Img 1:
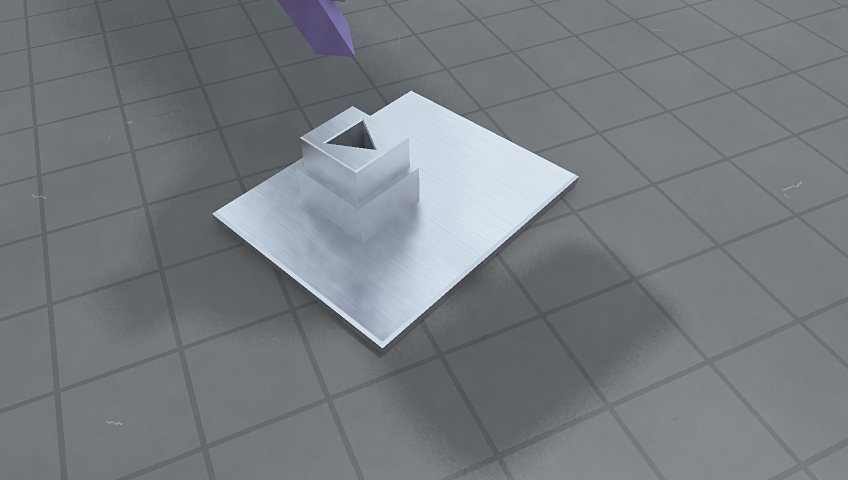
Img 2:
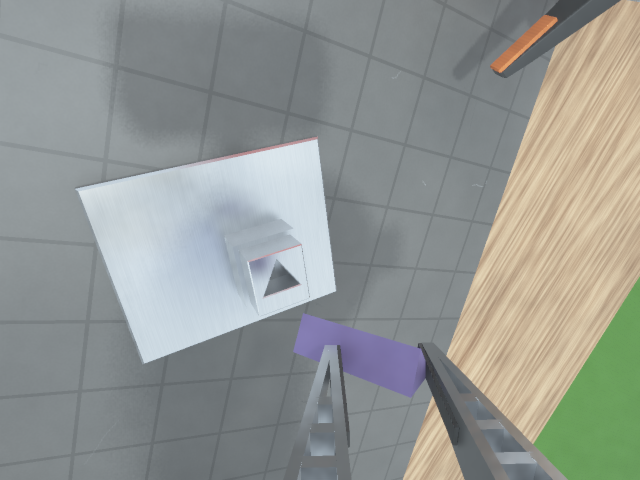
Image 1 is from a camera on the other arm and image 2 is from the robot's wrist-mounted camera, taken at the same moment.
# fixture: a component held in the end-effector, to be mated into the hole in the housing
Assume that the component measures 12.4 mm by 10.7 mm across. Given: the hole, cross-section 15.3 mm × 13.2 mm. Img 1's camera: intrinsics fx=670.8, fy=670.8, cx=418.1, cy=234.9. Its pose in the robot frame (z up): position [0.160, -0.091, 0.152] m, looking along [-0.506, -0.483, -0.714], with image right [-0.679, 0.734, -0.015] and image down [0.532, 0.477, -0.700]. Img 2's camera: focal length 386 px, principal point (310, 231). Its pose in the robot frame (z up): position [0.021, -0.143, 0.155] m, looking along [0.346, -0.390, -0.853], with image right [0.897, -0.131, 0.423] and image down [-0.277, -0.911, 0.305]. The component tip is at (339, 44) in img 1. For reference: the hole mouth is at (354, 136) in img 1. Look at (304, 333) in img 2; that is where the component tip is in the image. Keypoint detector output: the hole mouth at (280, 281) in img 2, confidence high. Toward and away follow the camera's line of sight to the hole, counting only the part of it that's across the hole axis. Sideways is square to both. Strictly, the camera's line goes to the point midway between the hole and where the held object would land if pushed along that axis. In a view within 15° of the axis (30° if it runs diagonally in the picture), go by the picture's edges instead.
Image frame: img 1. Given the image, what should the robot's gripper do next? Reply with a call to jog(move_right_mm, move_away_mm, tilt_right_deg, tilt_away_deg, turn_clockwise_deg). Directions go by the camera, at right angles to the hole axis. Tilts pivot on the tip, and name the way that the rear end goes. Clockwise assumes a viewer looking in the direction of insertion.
jog(1.3, -6.3, 19, 20, -8)
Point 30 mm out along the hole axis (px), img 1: (344, 45)
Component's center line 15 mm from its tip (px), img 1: (316, 9)
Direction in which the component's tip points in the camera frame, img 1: [0.30, 0.35, 0.89]
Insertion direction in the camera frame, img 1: [0.02, 0.70, 0.71]
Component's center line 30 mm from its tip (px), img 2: (388, 361)
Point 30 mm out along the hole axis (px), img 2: (314, 320)
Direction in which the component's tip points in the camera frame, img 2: [-0.78, -0.11, 0.61]
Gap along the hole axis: 26.9 mm
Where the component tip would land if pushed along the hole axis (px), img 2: (275, 296)
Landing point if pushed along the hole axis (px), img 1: (348, 124)
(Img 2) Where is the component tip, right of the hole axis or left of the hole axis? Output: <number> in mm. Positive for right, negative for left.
-5.0
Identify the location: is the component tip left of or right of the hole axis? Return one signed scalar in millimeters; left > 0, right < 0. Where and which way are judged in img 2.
5.0
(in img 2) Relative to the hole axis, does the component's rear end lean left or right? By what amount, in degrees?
Right, 26.0°
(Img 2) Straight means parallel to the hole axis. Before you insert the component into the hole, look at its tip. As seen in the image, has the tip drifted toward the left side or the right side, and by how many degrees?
The left side, 26.0 degrees
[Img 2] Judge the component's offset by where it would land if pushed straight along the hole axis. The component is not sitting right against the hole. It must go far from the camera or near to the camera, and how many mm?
Near to the camera, by 3.9 mm.
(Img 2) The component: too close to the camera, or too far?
Too far
